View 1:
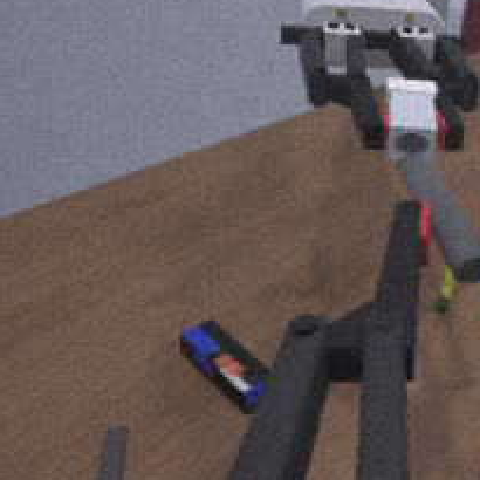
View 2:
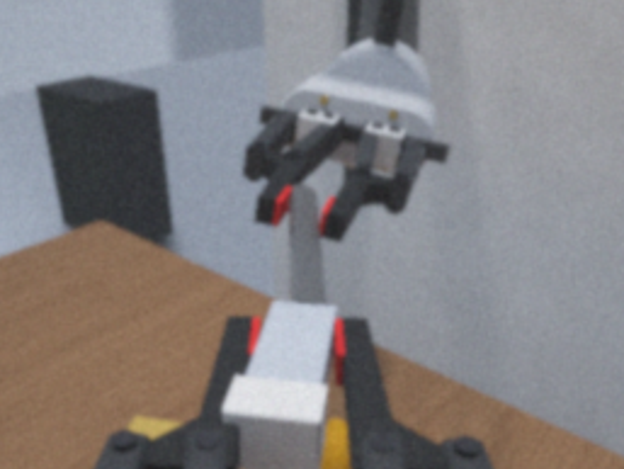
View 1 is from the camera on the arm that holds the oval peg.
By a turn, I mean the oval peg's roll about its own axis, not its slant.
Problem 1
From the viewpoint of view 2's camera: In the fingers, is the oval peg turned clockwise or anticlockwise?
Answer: clockwise
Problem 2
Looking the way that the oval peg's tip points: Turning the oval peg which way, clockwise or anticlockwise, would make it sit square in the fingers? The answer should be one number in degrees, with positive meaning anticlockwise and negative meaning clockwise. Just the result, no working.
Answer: -11
